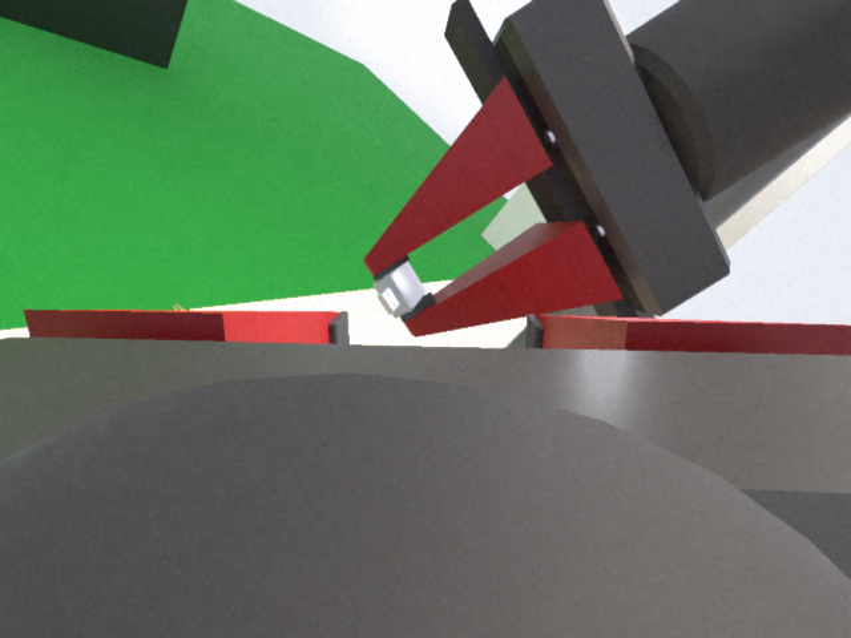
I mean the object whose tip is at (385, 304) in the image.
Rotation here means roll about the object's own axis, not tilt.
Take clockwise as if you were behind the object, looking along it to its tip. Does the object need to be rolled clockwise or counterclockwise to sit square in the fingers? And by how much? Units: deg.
Clockwise, 1°
